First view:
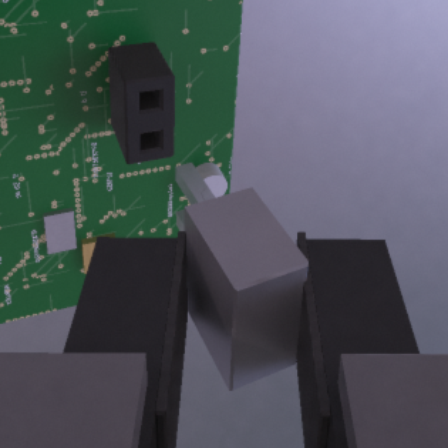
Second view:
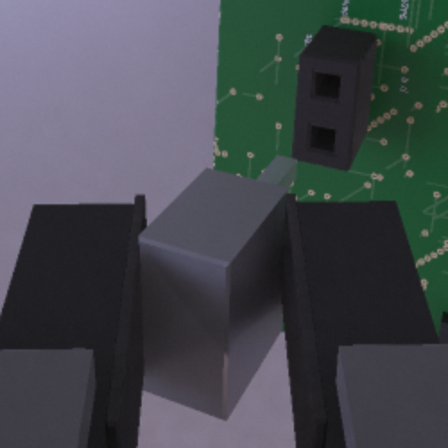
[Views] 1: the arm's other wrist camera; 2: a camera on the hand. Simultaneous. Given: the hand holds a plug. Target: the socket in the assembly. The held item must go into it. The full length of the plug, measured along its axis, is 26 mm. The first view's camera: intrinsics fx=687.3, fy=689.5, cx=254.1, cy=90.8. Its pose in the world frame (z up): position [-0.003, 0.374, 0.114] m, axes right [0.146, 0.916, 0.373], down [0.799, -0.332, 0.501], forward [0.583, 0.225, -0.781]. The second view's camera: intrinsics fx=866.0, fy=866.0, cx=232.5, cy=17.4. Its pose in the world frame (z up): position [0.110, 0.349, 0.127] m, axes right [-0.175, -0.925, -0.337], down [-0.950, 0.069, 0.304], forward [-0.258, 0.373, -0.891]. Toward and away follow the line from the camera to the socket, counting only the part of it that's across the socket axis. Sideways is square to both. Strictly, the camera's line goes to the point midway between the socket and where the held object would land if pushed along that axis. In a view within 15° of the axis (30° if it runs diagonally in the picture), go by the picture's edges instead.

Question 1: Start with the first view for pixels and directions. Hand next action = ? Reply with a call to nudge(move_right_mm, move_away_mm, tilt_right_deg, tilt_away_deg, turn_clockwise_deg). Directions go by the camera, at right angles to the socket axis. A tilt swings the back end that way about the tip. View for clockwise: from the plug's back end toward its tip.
nudge(0.1, 1.5, -5, -2, 1)
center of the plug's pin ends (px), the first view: (183, 194)
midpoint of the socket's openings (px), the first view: (150, 122)
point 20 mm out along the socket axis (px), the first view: (186, 197)
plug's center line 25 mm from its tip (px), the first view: (266, 326)
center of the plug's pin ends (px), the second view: (285, 197)
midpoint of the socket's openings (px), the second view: (324, 113)
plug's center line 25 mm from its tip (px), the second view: (184, 328)
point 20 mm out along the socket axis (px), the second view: (282, 183)
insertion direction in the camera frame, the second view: [0.34, -0.30, 0.89]
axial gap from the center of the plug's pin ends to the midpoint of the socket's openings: 20.6 mm
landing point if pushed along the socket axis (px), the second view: (328, 123)
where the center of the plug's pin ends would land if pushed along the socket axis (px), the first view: (146, 115)
